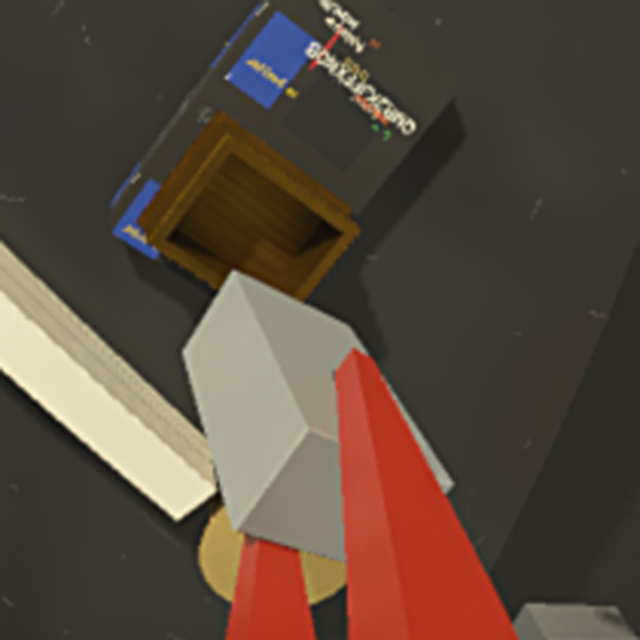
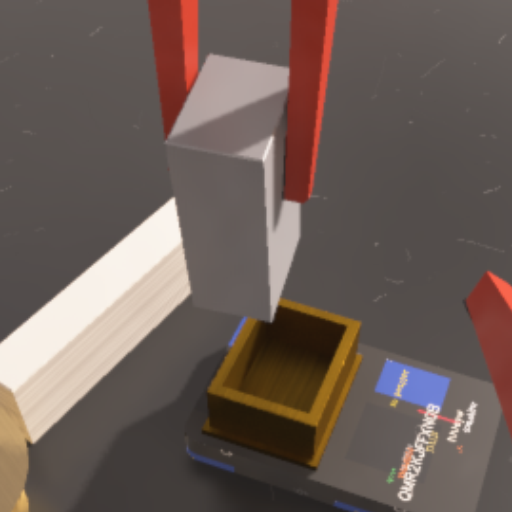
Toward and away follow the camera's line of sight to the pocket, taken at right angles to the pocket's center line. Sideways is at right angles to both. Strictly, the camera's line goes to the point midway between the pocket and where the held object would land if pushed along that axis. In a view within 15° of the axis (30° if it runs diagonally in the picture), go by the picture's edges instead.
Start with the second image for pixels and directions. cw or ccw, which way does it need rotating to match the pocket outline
cw
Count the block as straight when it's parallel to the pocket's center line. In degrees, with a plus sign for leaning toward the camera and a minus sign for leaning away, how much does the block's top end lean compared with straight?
+5°
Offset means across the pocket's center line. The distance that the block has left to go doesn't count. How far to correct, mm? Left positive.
-12.4 mm
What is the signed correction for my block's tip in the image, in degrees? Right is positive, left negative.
-2°
